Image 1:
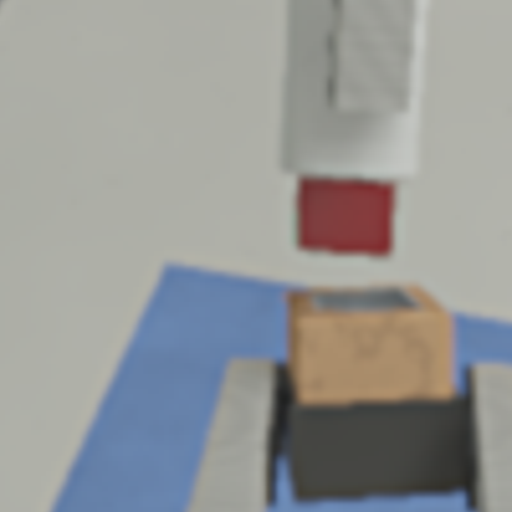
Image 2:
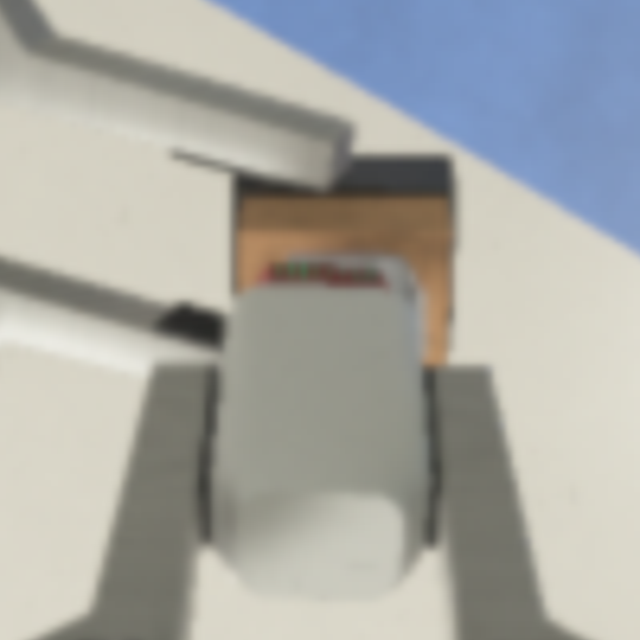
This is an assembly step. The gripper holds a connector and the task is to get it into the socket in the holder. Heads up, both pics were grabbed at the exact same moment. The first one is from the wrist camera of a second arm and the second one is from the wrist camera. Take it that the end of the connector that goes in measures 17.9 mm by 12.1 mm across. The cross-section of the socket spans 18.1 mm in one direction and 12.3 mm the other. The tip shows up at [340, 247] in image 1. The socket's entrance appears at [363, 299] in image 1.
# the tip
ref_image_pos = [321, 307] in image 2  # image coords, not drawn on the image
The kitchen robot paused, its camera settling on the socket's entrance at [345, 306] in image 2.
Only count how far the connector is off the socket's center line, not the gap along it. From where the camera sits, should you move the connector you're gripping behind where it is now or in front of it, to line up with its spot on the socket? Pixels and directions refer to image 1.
Behind
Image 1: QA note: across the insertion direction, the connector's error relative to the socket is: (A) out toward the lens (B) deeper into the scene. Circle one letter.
A
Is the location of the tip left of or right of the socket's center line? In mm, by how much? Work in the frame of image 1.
Left, 3.0 mm
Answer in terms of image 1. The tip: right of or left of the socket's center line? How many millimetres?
Left, 3.0 mm
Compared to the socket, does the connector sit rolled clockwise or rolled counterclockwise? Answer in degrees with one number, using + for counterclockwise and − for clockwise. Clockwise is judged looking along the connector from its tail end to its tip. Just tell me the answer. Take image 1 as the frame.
-2
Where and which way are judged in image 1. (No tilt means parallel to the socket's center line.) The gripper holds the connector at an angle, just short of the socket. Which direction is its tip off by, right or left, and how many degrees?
Left, 5 degrees
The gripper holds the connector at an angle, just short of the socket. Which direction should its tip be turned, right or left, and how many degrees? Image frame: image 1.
Right, 5 degrees
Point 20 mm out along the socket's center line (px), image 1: [359, 152]
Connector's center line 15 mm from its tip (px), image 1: [346, 134]
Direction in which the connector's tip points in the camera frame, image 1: [-0.06, 0.98, 0.20]
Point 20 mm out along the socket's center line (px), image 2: [348, 380]
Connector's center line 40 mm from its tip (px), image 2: [319, 508]
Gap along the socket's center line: 7.7 mm
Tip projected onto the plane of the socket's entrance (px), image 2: [321, 281]
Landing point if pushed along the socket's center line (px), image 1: [341, 304]
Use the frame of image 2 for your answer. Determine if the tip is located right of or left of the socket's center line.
Left
